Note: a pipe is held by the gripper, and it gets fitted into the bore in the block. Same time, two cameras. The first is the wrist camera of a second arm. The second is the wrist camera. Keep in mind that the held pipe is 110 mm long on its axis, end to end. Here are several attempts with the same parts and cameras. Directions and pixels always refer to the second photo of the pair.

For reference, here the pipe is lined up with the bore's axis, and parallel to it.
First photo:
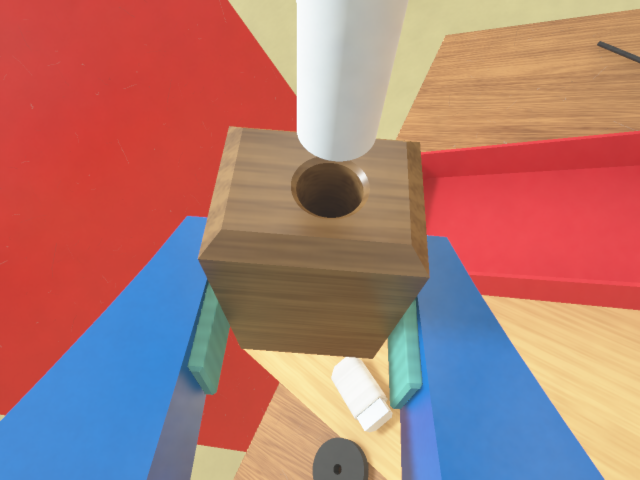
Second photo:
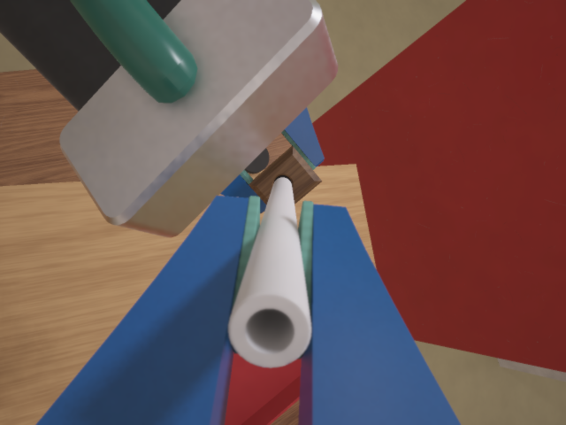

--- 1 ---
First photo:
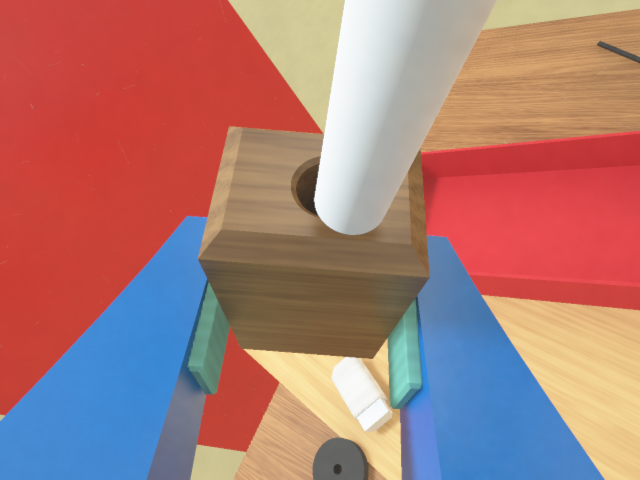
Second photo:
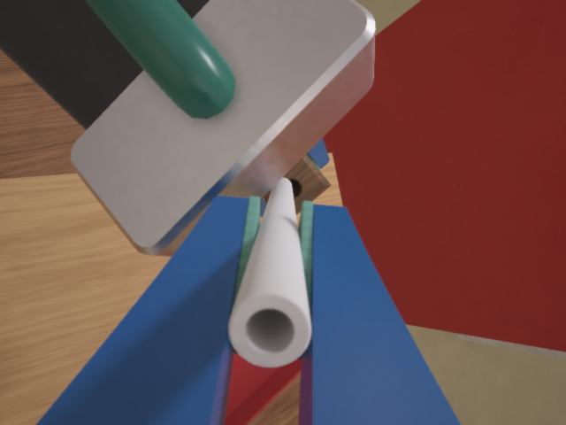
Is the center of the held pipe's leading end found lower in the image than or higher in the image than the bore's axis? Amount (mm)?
higher, 1.4 mm
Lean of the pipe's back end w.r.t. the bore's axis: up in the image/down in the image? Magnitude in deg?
up, 3°
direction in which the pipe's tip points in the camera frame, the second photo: [0.01, -0.18, 0.98]

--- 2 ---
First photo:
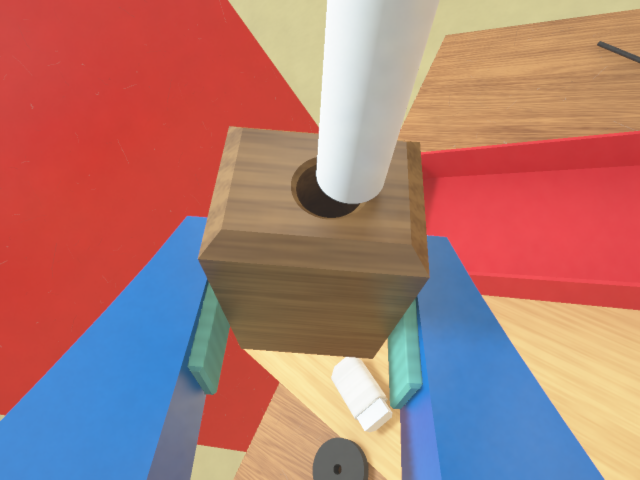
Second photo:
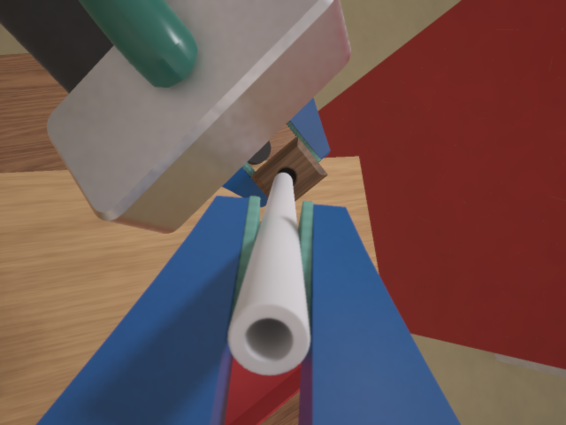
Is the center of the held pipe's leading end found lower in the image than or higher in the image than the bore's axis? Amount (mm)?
lower, 1.6 mm
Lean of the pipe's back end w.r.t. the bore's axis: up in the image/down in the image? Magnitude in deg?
0°
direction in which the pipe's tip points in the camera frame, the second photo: [0.01, -0.21, 0.98]
